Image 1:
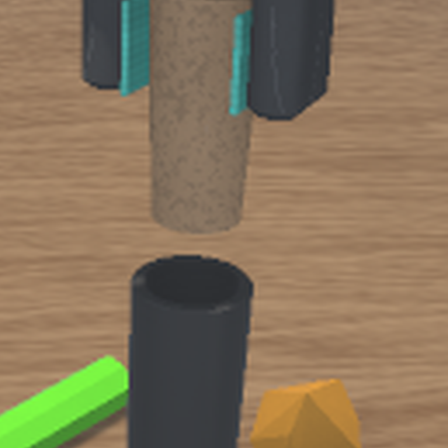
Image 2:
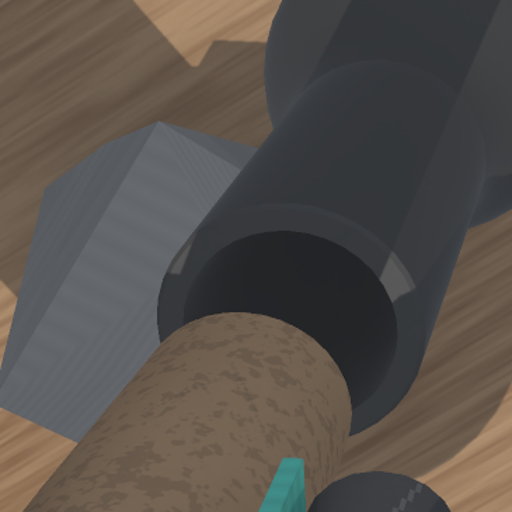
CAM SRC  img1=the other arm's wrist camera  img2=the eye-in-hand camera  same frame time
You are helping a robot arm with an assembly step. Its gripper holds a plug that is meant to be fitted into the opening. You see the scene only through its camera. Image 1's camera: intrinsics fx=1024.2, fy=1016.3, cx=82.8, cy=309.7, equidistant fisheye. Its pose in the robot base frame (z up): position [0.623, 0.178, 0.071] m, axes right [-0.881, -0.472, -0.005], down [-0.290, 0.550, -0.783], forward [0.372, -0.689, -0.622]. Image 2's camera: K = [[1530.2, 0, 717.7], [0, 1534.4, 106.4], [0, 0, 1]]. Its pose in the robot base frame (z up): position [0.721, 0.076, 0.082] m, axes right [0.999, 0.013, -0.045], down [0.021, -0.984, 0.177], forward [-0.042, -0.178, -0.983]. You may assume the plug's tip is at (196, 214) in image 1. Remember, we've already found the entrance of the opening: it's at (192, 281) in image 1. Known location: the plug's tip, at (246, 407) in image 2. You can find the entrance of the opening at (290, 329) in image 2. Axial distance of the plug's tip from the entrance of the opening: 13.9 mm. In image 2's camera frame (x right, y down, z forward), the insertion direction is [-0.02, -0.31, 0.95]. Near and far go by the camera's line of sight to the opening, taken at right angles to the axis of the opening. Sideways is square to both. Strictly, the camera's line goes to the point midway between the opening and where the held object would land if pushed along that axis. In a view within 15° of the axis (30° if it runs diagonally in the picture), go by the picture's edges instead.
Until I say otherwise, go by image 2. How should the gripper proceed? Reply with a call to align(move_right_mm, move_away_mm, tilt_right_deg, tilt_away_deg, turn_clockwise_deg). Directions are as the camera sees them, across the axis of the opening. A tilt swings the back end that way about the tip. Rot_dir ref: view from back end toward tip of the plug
align(0.1, 0.1, 0, 0, 0)
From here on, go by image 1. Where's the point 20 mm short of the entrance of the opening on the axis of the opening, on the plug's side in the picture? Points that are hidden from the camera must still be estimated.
(197, 184)
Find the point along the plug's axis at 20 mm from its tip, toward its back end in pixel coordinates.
(201, 111)
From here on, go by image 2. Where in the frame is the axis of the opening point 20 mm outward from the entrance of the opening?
(225, 449)
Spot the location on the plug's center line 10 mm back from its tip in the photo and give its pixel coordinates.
(208, 476)
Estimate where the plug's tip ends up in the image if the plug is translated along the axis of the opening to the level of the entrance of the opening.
(289, 328)
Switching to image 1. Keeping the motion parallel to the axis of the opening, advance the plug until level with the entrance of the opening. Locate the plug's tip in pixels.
(192, 281)
